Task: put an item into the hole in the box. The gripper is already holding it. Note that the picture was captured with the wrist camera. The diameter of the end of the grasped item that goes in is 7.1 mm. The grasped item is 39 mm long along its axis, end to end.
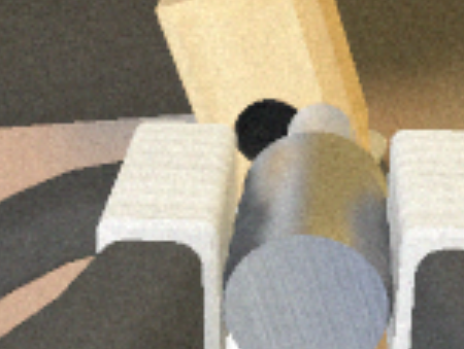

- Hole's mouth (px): (270, 133)
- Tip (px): (321, 133)
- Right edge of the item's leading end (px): (353, 136)
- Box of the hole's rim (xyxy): [236, 101, 305, 164]
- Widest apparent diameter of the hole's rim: 69 px
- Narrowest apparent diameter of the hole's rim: 63 px
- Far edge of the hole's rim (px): (268, 165)
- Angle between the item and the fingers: 3°
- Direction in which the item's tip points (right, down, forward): [0.03, -0.41, 0.91]
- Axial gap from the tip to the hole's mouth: 3 mm
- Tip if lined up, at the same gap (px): (269, 143)
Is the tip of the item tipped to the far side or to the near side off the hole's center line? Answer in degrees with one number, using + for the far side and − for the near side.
3
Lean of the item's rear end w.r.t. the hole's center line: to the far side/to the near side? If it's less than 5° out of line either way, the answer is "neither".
neither
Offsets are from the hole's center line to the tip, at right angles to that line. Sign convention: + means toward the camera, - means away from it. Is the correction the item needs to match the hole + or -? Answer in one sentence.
The correction is -.
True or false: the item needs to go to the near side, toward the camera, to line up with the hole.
False
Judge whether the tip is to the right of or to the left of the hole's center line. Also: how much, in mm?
5 mm right
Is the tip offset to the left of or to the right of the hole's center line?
Right
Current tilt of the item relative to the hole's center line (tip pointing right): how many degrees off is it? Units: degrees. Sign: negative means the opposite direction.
1
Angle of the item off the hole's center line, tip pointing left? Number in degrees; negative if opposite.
-1
